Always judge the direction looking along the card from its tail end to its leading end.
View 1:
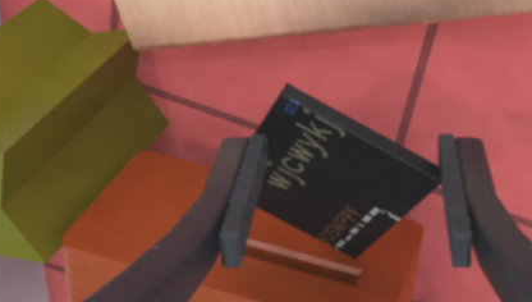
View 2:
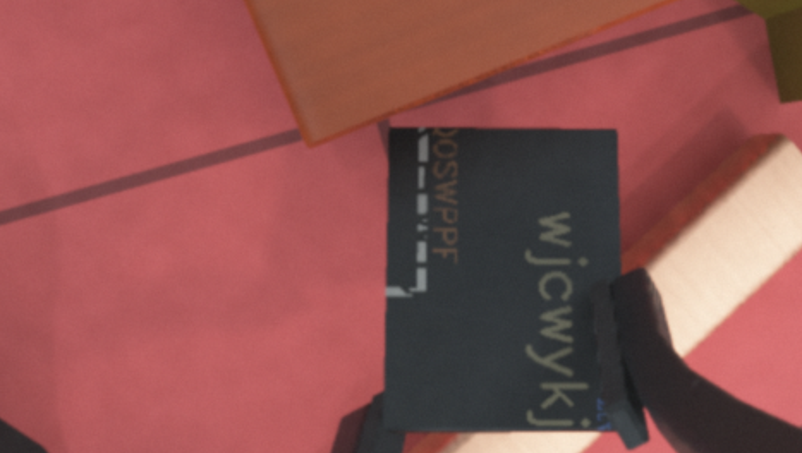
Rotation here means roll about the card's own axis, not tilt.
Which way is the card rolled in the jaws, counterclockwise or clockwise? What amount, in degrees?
clockwise, 21°
